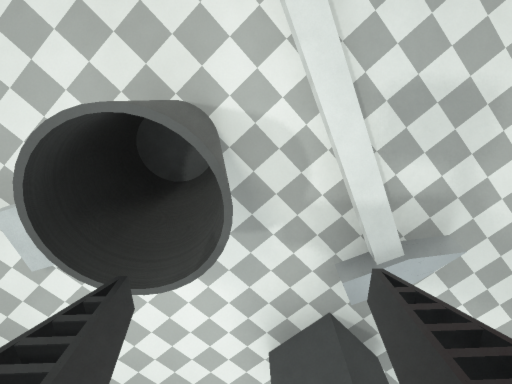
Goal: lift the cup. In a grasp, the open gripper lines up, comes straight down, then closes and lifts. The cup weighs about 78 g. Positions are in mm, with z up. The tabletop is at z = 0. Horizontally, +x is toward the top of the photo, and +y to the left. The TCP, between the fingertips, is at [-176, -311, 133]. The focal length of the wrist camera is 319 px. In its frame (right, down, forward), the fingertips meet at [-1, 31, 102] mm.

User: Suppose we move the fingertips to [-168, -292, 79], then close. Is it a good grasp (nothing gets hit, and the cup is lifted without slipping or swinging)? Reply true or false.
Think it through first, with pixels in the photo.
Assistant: Open fingertips: [124, 198] and [289, 194]
Their height above the table: 79 mm
Way in: clear.
The fingers overlap it by 21 mm from their tips.
Width at the pads: 6 mm
Once gripped, the pads press on it head-on.
Weight: about 78 g
Center of mass: [159, 167], 39 mm horizontally from the middle of where it's gripped
The pads can hold that.
Answer: true
